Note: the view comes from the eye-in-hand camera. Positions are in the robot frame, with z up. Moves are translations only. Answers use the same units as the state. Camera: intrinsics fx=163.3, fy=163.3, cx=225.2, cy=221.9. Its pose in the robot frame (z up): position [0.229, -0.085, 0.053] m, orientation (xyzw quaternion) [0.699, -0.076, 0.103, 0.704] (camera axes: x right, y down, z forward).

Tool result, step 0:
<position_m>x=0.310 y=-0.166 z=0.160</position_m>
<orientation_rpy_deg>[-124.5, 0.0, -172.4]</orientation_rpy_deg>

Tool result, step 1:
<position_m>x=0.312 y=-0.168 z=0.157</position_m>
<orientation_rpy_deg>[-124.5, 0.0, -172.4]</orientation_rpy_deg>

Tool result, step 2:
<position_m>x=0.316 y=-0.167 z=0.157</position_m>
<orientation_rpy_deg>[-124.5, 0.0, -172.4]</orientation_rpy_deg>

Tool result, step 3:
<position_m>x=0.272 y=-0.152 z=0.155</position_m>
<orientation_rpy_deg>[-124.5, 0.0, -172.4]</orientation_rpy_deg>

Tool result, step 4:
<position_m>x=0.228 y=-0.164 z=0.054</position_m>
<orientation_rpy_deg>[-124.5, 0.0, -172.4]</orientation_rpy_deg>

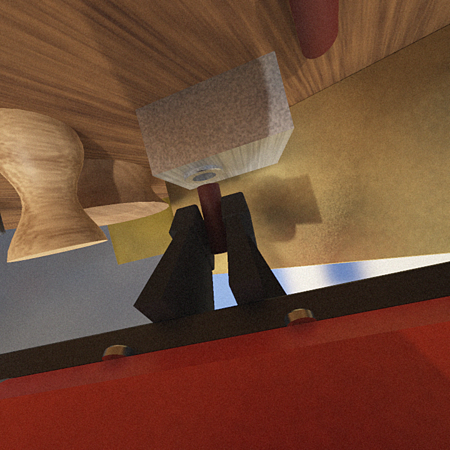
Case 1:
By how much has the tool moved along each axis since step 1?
x=-0.084 y=0.004 z=-0.103
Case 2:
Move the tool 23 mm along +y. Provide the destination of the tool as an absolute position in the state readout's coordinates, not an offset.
x=0.228 y=-0.141 z=0.054
